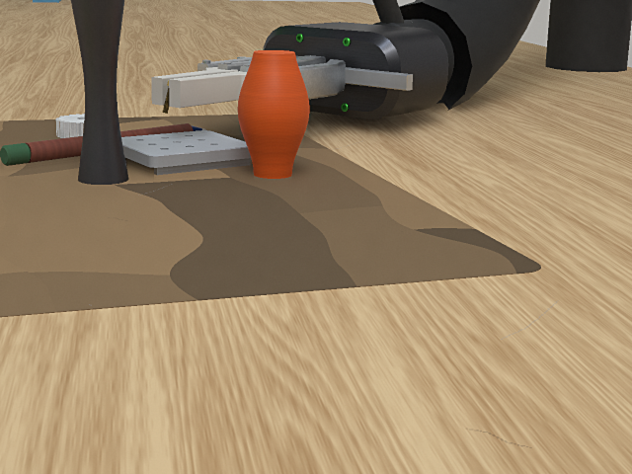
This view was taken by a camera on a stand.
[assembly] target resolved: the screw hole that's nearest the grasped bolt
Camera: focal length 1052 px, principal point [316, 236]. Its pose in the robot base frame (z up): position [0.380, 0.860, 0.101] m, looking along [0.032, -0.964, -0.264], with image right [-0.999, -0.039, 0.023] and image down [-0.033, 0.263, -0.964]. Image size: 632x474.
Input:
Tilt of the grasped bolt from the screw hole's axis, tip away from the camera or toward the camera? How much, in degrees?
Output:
Can't tell exactly from this view: probably between 12° toward and 27° away. I'd look again from closer, or from another side.

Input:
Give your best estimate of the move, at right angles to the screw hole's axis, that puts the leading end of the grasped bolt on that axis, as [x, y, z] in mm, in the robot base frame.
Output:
[-0.3, 2.8, 0.0]

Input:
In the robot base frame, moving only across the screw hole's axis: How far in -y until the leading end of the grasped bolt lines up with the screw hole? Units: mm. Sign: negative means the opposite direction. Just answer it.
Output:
-3

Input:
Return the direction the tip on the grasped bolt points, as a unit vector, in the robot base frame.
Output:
[0.25, 0.05, -0.97]

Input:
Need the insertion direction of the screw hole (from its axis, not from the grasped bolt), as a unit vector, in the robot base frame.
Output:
[0.00, 0.00, -1.00]

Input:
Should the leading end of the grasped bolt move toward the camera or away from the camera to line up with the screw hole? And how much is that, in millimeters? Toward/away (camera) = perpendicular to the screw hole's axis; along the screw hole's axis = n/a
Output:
Can't tell exactly from this view: probably between 11 mm toward and 1 mm away. I'd look again from closer, or from another side.
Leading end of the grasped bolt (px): [164, 112]
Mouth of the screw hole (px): [164, 137]
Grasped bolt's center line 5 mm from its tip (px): [167, 103]
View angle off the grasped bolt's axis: 82°
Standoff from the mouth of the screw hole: 12 mm
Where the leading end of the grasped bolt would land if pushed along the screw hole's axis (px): [165, 136]
